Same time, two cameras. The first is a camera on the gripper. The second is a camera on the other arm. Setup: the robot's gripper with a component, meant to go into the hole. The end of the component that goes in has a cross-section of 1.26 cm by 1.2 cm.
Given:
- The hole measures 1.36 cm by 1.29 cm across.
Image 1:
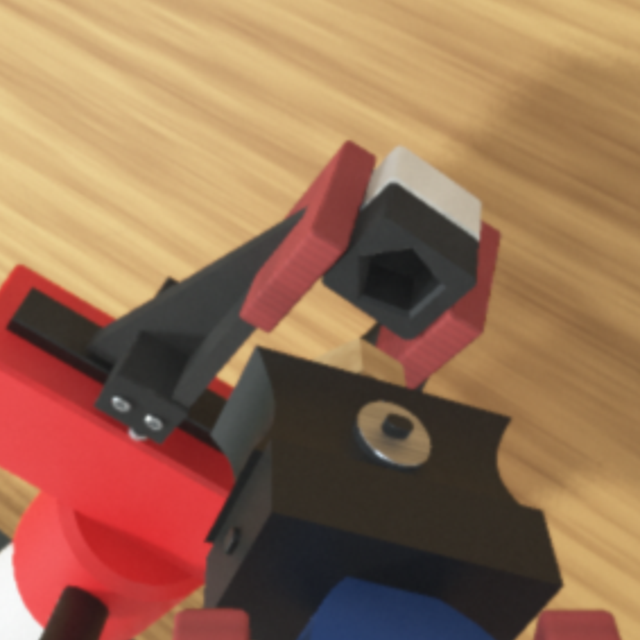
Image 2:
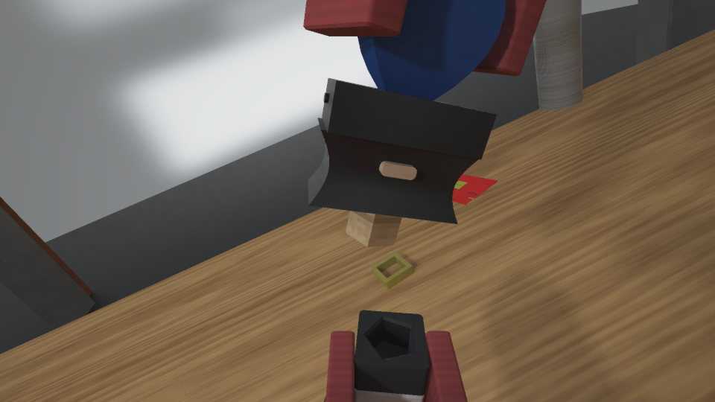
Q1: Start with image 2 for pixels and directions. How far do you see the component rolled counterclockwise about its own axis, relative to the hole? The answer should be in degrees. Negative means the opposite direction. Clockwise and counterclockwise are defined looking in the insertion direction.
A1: 13
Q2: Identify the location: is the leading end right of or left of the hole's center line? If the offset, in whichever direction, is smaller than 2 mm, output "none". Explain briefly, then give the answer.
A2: Leading end at (370, 236), hole at (391, 336)
Gap along the axis ≈ 30.2 mm
Pushed straight in, it lands at (367, 321)
Its miss has a component of 24.7 px left
Scale that way ≈ 3.45 px/mm
Offset = 24.7 / 3.45 = 7.2 mm
=> Left
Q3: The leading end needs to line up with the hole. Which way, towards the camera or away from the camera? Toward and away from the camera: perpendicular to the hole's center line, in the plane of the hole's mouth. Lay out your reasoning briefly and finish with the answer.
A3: Image 2: leading end at (370, 236), hole at (391, 336)
Image 1: leading end at (354, 371), hole at (397, 282)
Let g be the gap along the axis, d the offset away from image 2's camera, and s the offset to the right in image 2
s ≈ -7.2 mm
In image 2 it looks 23.0 mm out along the axis: 0.65 g + 0.75 d + 0.04 s = 23.0
In image 1 it looks 13.1 mm out along the axis: 0.63 g - 0.66 d + 0.41 s = 13.1
Solving: g = 30.4 mm, d = 4.7 mm
=> Towards
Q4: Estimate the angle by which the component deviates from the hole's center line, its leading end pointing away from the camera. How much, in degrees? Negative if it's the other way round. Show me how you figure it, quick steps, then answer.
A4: If it were straight, the component would be seen about 57° from end-on
It's seen about 64° from end-on
Its tail end leans 64 - 57 = 7° away from the camera, so its leading end points towards the camera
=> -7
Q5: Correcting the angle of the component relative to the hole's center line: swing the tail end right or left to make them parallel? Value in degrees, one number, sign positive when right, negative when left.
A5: -10
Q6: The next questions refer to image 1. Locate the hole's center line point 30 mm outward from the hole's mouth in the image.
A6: (374, 415)
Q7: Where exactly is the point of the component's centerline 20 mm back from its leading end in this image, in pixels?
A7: (366, 491)
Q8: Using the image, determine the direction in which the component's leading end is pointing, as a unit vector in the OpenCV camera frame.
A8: [0.02, -0.54, 0.84]
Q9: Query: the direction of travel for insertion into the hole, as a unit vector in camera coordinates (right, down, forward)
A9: [0.23, -0.53, 0.82]
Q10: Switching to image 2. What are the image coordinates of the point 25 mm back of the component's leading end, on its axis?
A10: (393, 140)
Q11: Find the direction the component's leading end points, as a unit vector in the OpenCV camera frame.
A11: [-0.20, 0.92, 0.34]
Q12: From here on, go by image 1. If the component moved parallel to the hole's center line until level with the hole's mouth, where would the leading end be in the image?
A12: (381, 241)
